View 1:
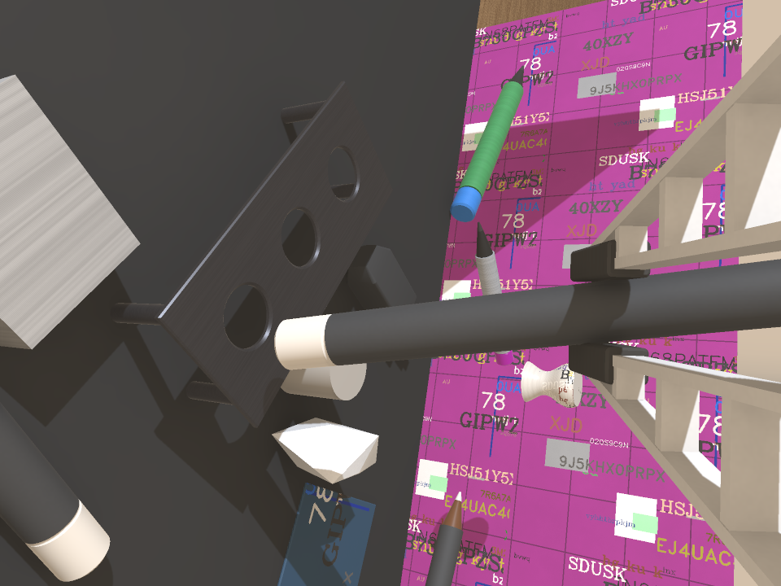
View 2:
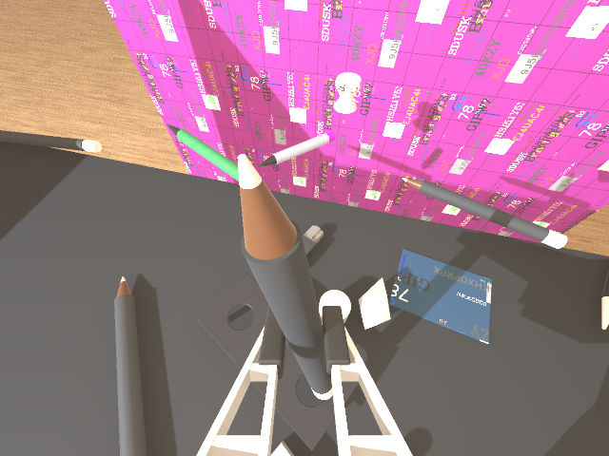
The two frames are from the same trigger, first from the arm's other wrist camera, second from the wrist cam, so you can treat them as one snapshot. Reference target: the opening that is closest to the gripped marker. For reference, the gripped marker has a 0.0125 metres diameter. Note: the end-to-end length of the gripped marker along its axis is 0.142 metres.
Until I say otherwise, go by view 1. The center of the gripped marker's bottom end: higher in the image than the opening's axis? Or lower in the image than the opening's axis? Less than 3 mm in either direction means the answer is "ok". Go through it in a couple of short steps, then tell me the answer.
Leading end at (285, 344), opening at (249, 316)
Gap along the axis ≈ 12.1 mm
Pushed straight in, it lands at (249, 342)
Its miss has a component of 25.5 px toward the bottom of the picture
Scale that way ≈ 3.88 px/mm
Offset = 25.5 / 3.88 = 6.6 mm
Answer: lower
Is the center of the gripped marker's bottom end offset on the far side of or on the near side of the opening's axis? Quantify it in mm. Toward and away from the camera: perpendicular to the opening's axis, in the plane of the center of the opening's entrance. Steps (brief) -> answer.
Leading end at (285, 344), opening at (249, 316)
Gap along the axis ≈ 12.1 mm
Pushed straight in, it lands at (249, 342)
Its miss has a component of 2.0 px to the far side
Scale that way ≈ 2.73 px/mm
Offset = 2.0 / 2.73 = 0.7 mm
Answer: far side, 0.7 mm
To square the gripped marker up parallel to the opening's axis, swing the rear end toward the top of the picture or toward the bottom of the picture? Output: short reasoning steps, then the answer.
Leading end at (285, 344)
50 mm back along its center line: (483, 324)
If it were straight, that would be at (473, 358)
The difference has a component of 35.1 px toward the top of the picture
At about 4.73 px/mm, that's 35.1 / 4.73 = 7.4 mm
Its rear end leans asin(7.4 / 50) = 9° that way, so its leading end points toward the bottom of the picture
Answer: down
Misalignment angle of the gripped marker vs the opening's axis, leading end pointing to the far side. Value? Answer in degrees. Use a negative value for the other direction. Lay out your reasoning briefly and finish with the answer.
If it were straight, the gripped marker would be seen about 50° from end-on
It's seen about 59° from end-on
Its rear end leans 59 - 50 = 9° to the far side, so its leading end points to the near side
Answer: -9
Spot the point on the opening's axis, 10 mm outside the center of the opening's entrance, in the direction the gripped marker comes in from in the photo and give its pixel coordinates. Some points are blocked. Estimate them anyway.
(279, 318)
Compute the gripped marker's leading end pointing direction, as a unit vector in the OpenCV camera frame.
[-0.93, 0.12, 0.36]
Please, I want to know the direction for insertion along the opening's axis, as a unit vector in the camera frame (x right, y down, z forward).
[-0.86, -0.01, 0.50]
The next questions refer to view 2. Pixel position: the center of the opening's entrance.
(311, 388)
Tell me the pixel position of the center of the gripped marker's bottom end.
(323, 386)
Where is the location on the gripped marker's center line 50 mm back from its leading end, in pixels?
(313, 356)
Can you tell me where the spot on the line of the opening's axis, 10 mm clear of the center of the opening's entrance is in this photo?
(311, 387)
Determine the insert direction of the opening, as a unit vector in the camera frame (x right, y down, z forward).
[0.00, 0.56, 0.83]
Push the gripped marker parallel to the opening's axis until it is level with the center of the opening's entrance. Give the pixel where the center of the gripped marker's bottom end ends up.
(322, 388)
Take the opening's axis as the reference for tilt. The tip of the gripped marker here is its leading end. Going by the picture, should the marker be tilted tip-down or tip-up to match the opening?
tip-up
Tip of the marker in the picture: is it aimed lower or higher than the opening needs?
lower
